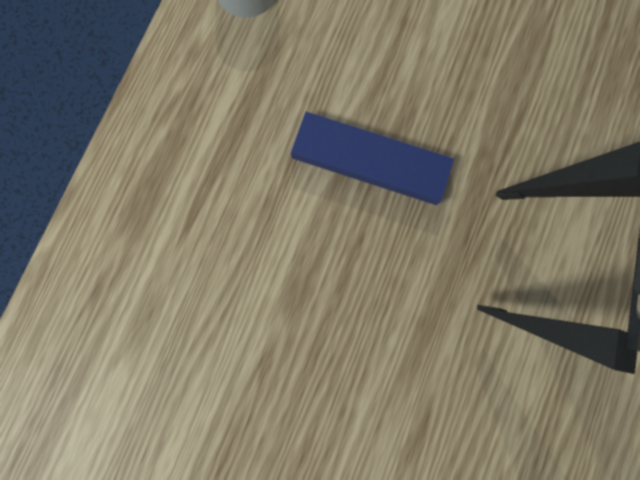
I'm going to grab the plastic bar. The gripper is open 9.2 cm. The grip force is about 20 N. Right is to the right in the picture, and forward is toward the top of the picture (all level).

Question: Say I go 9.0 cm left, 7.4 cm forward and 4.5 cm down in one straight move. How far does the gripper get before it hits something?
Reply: About 4.6 cm
